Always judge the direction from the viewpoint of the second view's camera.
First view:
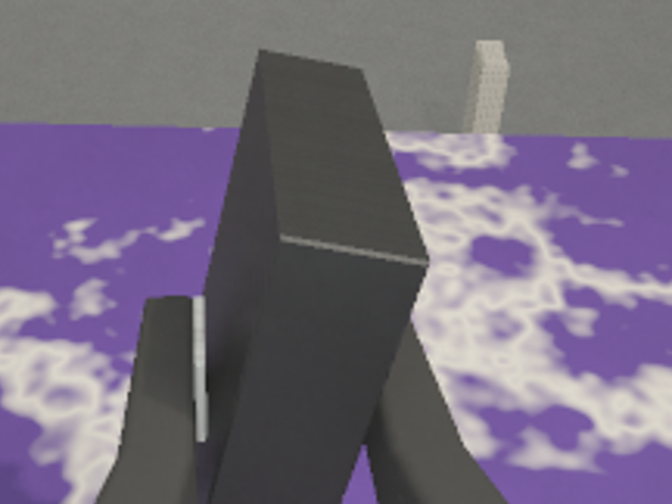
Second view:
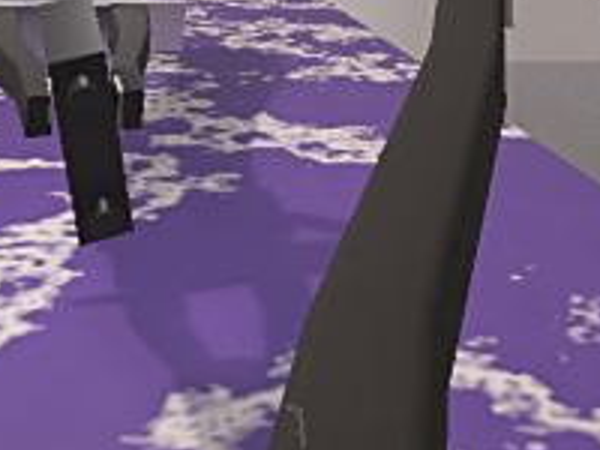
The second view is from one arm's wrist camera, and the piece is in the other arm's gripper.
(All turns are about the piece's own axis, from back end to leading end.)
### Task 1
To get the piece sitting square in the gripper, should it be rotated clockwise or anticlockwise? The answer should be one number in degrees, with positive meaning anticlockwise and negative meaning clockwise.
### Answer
-12

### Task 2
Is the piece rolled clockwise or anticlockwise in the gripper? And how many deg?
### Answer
12° anticlockwise
